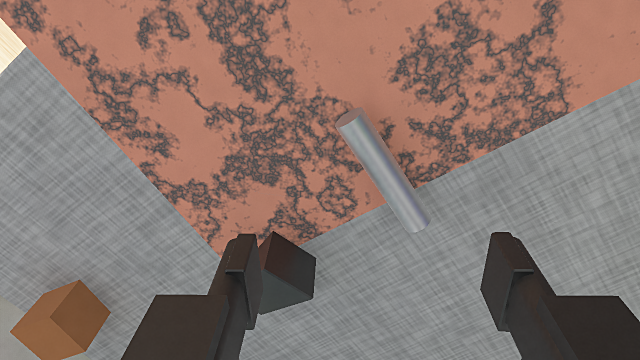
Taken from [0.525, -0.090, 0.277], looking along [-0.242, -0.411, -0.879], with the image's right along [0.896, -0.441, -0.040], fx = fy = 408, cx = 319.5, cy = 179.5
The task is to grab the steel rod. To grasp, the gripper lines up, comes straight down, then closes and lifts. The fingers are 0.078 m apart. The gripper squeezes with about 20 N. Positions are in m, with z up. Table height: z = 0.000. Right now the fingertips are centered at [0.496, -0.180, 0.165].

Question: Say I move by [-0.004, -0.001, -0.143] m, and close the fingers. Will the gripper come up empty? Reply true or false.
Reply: true
